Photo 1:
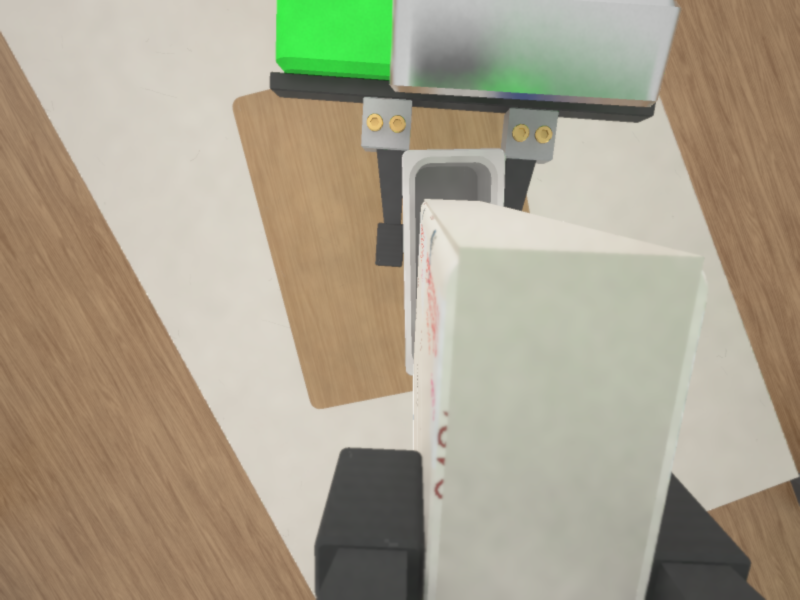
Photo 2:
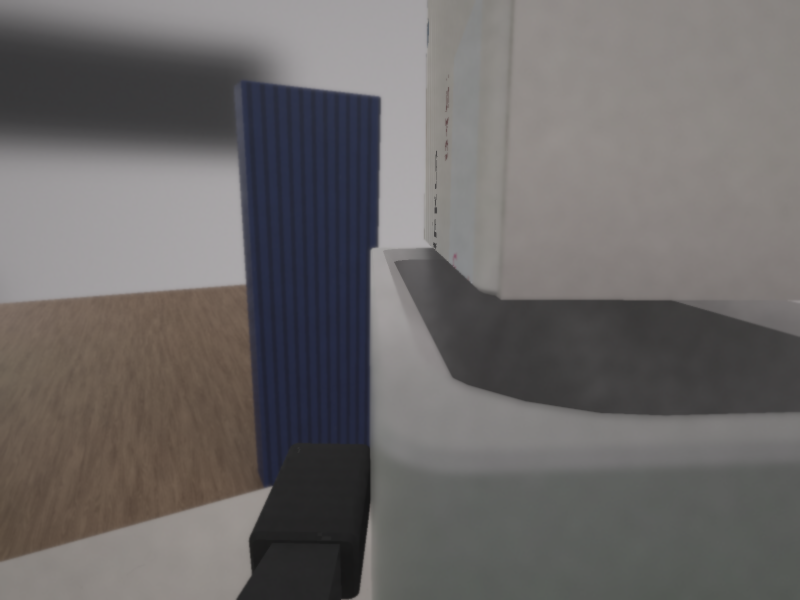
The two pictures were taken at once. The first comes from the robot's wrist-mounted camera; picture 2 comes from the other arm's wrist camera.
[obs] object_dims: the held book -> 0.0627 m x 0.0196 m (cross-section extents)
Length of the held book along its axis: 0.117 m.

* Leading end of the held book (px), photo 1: (446, 297)
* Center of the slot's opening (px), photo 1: (452, 269)
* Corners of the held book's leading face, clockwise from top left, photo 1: (421, 198), (483, 201), (469, 386), (412, 383)
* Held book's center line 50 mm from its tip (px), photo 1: (461, 348)
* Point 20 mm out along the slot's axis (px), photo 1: (458, 281)
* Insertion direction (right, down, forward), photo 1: [0.02, -0.25, 0.97]
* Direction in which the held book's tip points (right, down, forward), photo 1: [0.02, -0.25, 0.97]
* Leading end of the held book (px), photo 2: (516, 254)
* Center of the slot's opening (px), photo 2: (522, 272)
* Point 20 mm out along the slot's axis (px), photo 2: (534, 66)
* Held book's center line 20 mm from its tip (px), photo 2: (525, 80)
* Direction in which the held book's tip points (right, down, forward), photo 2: [-0.01, 0.98, 0.19]
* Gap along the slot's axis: 1 mm
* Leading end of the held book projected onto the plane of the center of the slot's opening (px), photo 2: (515, 263)
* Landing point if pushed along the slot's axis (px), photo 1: (446, 296)
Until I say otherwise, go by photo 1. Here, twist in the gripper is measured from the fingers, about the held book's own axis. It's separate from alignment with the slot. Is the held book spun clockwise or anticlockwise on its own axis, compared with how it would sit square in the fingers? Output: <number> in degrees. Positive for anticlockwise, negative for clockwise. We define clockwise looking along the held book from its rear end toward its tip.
0.0
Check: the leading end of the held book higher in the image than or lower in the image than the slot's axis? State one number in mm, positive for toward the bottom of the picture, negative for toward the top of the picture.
9
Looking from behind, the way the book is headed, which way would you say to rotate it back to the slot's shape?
Counterclockwise.
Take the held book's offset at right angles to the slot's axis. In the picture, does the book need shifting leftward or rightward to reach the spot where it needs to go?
It needs shifting rightward.
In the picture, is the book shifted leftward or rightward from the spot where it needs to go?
It's shifted leftward.
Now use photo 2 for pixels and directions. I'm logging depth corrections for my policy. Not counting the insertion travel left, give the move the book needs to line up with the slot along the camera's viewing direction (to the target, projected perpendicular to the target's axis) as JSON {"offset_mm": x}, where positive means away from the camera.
{"offset_mm": -9}
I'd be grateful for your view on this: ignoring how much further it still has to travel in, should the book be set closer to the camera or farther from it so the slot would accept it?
closer
